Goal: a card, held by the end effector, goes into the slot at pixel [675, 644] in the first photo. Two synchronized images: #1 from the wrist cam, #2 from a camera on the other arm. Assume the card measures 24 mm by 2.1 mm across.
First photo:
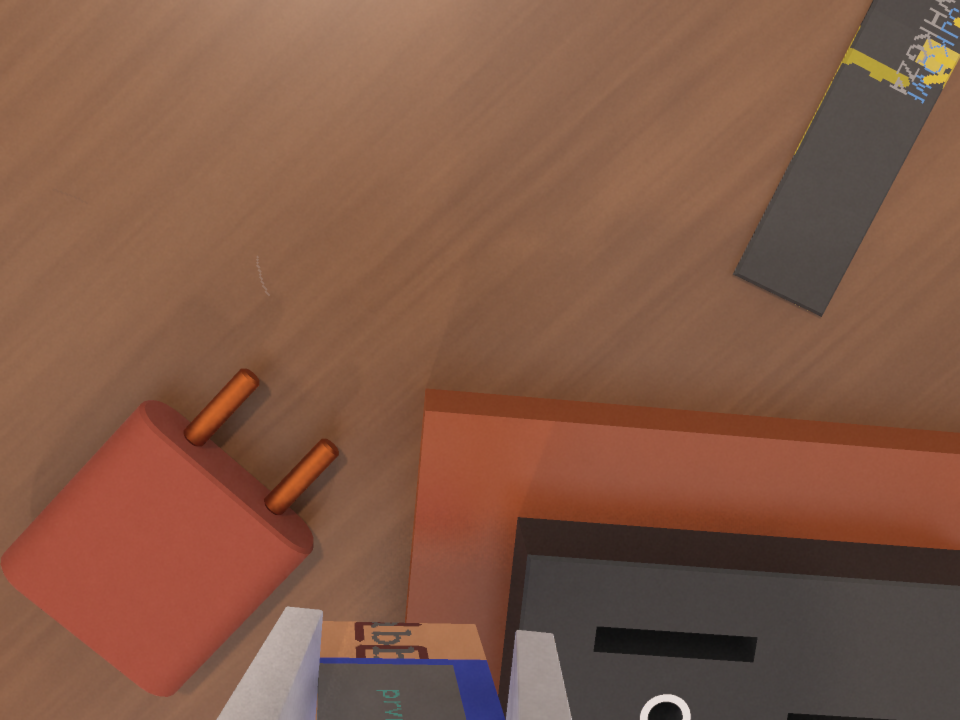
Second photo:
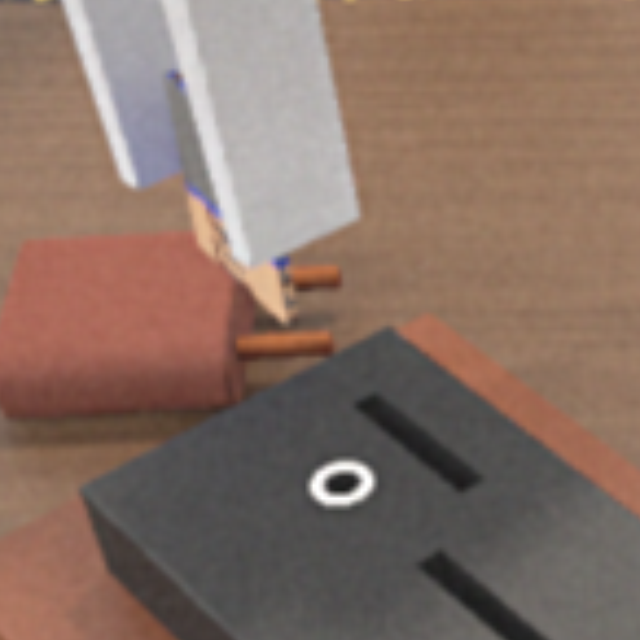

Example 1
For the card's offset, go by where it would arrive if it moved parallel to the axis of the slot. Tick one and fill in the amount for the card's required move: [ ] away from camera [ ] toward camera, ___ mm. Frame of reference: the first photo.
Away from camera, 15.6 mm
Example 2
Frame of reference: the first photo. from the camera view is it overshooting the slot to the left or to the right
to the left
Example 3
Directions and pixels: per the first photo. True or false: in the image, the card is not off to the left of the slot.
False
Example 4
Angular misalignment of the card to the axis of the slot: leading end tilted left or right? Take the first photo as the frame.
left
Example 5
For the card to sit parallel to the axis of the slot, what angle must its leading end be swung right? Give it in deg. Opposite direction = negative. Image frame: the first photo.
5
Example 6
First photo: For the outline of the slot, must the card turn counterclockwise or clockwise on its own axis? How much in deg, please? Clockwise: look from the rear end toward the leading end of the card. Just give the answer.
0°
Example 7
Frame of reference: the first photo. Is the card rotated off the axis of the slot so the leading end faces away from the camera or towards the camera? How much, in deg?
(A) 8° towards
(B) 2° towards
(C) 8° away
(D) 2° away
B
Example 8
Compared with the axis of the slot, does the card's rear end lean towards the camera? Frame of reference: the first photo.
no
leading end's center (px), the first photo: (397, 628)
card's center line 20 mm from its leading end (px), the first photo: (408, 698)
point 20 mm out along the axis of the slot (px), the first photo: (711, 712)
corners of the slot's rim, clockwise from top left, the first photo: (596, 626), (757, 637), (753, 662), (593, 651)
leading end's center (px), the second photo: (248, 282)
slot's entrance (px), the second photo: (417, 441)
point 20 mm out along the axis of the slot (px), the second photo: (397, 330)
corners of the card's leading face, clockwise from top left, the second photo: (198, 245), (210, 239), (299, 320), (287, 326)
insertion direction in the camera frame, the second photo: [0.01, 0.69, 0.73]
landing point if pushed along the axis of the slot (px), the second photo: (252, 299)
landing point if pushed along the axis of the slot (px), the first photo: (398, 618)
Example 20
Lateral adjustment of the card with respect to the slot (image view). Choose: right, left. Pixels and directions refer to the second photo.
Right
